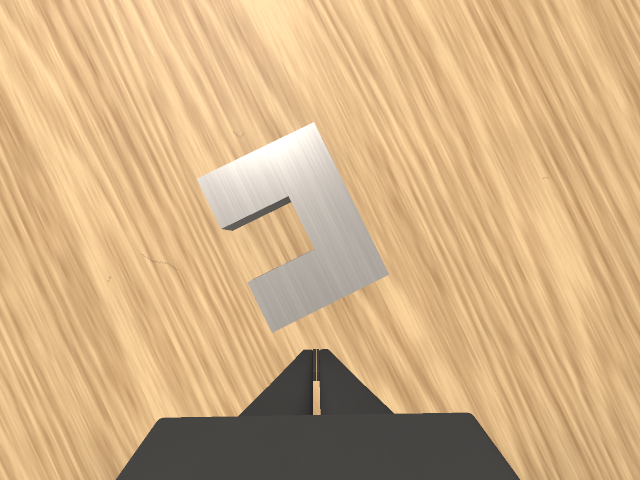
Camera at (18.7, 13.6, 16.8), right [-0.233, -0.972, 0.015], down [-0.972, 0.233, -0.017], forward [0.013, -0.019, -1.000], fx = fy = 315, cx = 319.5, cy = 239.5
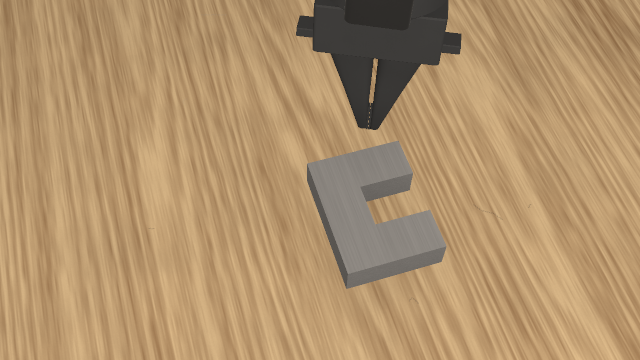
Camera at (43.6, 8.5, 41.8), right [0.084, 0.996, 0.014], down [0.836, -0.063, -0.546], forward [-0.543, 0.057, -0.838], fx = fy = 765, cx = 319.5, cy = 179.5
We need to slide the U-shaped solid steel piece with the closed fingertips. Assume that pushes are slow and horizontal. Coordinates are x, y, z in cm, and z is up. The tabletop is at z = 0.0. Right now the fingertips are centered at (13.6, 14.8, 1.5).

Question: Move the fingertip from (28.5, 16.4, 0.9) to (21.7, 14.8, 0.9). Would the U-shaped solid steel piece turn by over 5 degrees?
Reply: No
